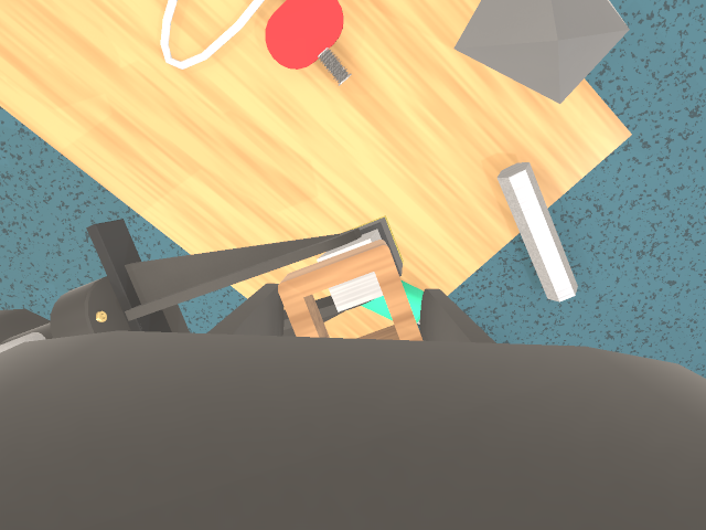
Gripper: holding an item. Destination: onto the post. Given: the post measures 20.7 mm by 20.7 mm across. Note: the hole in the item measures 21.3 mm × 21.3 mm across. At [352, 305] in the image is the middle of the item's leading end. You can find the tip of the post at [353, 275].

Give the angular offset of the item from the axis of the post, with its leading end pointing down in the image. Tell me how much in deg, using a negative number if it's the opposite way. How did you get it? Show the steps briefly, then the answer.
Leading end at [352, 305]
10 mm back along its center line: [352, 312]
If it were straight, that would be at [348, 312]
The difference has a component of 0.4 px up in the image
At about 3.25 px/mm, that's 0.4 / 3.25 = 0.1 mm
Its tail end leans asin(0.1 / 10) = 1° that way, so its leading end points down in the image
=> +1
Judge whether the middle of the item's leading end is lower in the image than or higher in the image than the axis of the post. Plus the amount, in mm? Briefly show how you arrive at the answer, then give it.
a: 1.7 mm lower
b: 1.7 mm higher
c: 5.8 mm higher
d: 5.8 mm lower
Leading end at [352, 305], post at [353, 275]
Gap along the axis ≈ 20.4 mm
Pushed straight on, it lands at [358, 291]
Its miss has a component of 15.8 px down in the image
Scale that way ≈ 2.74 px/mm
Offset = 15.8 / 2.74 = 5.8 mm
=> d
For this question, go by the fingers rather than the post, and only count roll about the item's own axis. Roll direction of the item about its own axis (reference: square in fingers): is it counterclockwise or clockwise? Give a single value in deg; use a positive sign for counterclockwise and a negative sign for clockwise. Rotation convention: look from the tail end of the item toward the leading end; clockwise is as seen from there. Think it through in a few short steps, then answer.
Across its leading end, its midline runs from [303, 323] to [401, 287]
Square in the fingers, that would run from [300, 303] to [405, 306]
So it's rolled about 22° counterclockwise
=> +22
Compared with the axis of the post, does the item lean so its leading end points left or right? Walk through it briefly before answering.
Leading end at [352, 305]
10 mm back along its center line: [352, 312]
If it were straight, that would be at [348, 312]
The difference has a component of 3.5 px right
At about 3.32 px/mm, that's 3.5 / 3.32 = 1.1 mm
Its tail end leans asin(1.1 / 10) = 6° that way, so its leading end points left
=> left
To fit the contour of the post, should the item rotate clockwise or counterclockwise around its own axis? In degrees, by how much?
1° counterclockwise
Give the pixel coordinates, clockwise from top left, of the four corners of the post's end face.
[316, 259], [370, 238], [391, 292], [338, 312]
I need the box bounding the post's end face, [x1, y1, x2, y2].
[316, 238, 391, 312]
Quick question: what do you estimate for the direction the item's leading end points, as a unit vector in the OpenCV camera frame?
[0.01, -0.14, 0.99]
